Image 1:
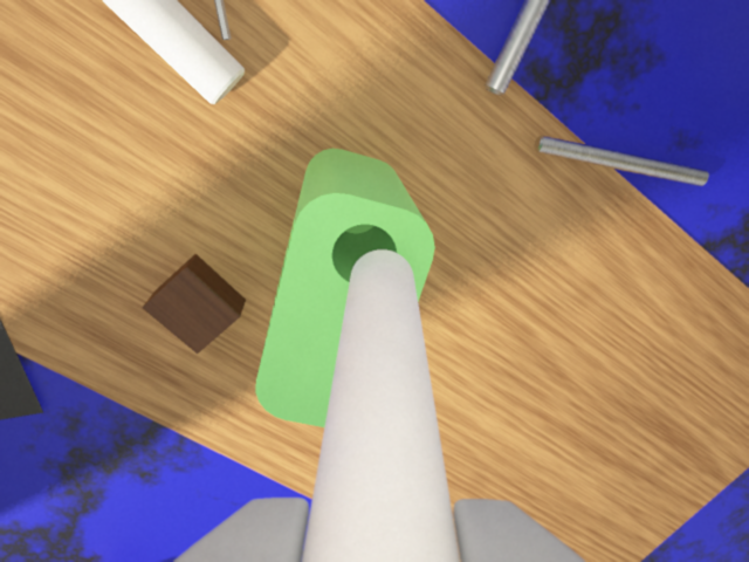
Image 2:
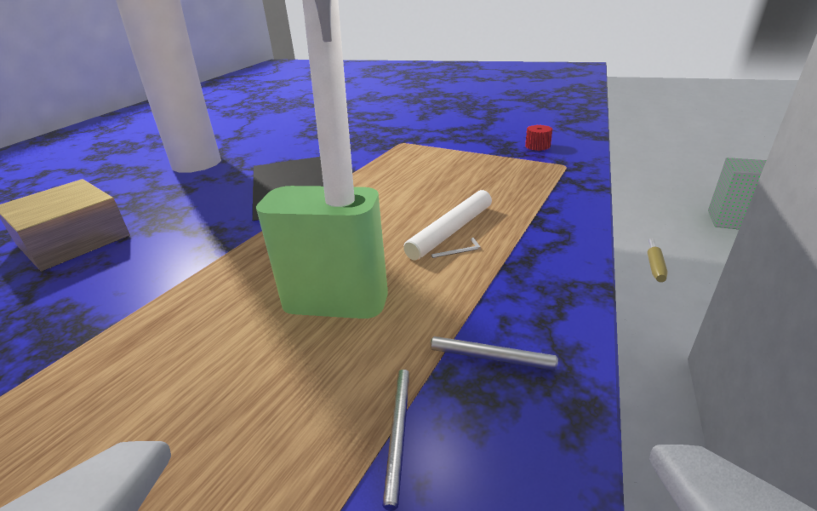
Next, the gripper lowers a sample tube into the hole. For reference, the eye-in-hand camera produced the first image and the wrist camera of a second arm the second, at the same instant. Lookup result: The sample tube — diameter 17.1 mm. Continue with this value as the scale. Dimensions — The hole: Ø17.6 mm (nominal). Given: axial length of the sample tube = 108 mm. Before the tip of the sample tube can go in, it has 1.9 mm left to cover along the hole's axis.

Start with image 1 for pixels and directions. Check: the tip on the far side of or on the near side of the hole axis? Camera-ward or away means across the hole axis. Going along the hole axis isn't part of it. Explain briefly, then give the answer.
Image 1: tip at (382, 279), hole at (364, 255)
Image 2: tip at (340, 202), hole at (350, 200)
Let g be the gap along the axis, d the offset away from image 1's camera, and s the offset to the right in image 1
s ≈ 3.3 mm
In image 1 it looks 7.1 mm out along the axis: 0.34 g + 0.94 d - 0.03 s = 7.1
In image 2 it looks -0.1 mm out along the axis: 0.9 g - 0.07 d - 0.42 s = -0.1
Solving: g = 2.0 mm, d = 6.9 mm
Final answer: far side

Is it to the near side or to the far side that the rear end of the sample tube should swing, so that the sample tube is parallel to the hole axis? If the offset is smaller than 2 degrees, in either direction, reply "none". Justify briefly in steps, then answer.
Tip at (382, 279)
50 mm back along its center line: (381, 371)
If it were straight, that would be at (407, 380)
The difference has a component of 13.5 px to the near side
At about 4.65 px/mm, that's 13.5 / 4.65 = 2.9 mm
Its rear end leans asin(2.9 / 50) = 3° that way, so its tip points to the far side
Final answer: far side
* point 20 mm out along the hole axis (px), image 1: (369, 284)
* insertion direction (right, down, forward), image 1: [-0.09, -0.37, 0.92]
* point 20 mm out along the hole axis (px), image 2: (346, 169)
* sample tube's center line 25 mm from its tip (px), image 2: (336, 160)
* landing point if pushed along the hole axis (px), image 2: (340, 205)
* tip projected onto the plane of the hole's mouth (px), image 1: (381, 276)
